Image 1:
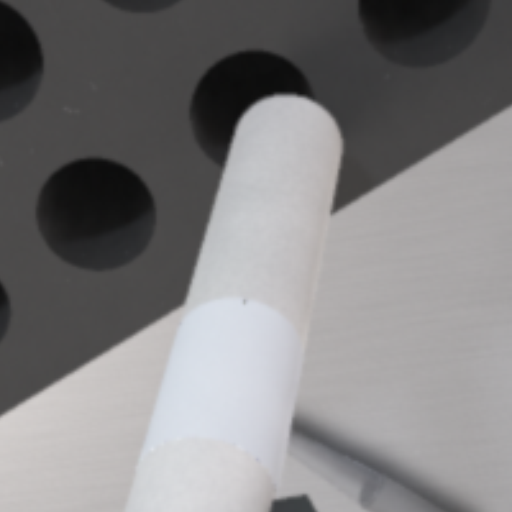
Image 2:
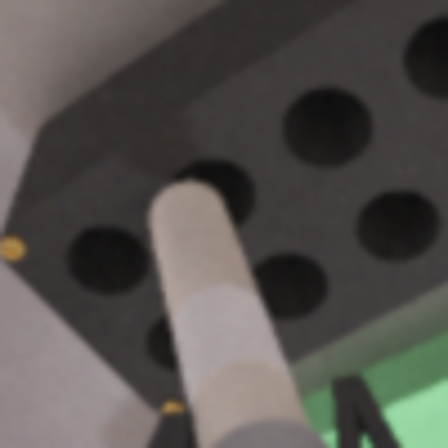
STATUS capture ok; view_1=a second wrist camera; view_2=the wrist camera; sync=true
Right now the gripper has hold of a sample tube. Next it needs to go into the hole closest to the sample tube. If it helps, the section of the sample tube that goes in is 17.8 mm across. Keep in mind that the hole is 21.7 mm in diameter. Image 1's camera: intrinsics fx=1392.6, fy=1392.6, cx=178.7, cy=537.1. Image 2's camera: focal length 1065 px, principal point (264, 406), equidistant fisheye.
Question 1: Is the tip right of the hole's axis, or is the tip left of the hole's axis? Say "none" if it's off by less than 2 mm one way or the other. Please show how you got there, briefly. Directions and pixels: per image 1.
Tip at (288, 142), hole at (252, 113)
Gap along the axis ≈ 10.5 mm
Pushed straight in, it lands at (285, 119)
Its miss has a component of 32.0 px right
Scale that way ≈ 5.84 px/mm
Offset = 32.0 / 5.84 = 5.5 mm
=> right
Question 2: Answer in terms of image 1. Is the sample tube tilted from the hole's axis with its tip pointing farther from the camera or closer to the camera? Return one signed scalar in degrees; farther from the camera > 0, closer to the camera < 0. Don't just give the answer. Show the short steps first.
If it were straight, the sample tube would be seen about 21° from end-on
It's seen about 30° from end-on
Its rear end leans 30 - 21 = 9° farther from the camera, so its tip points closer to the camera
=> -9
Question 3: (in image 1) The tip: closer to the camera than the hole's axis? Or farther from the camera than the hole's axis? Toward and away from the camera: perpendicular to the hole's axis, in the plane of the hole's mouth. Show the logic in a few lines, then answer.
Image 1: tip at (288, 142), hole at (252, 113)
Image 2: tip at (187, 216), hole at (212, 196)
Let g be the gap along the axis, d the offset away from image 1's camera, and s the offset to the right in image 1
s ≈ 5.5 mm
In image 1 it looks 5.2 mm out along the axis: 0.34 g + 0.94 d - 0.03 s = 5.2
In image 2 it looks 4.9 mm out along the axis: 0.51 g - 0.84 d + 0.19 s = 4.9
Solving: g = 10.6 mm, d = 1.9 mm
=> farther
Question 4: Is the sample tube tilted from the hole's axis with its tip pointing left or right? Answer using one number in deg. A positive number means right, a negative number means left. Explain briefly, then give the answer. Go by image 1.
Tip at (288, 142)
50 mm back along its center line: (245, 323)
If it were straight, that would be at (307, 275)
The difference has a component of 67.9 px left
At about 7.2 px/mm, that's 67.9 / 7.2 = 9.4 mm
Its rear end leans asin(9.4 / 50) = 11° that way, so its tip points right
=> 11
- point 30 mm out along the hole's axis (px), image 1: (258, 181)
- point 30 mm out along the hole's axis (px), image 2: (208, 265)
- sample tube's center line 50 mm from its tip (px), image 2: (216, 312)
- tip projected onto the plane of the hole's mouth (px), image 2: (189, 193)
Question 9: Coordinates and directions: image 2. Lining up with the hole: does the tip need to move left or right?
right
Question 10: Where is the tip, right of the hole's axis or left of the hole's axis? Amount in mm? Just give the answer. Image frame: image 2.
left, 5.8 mm
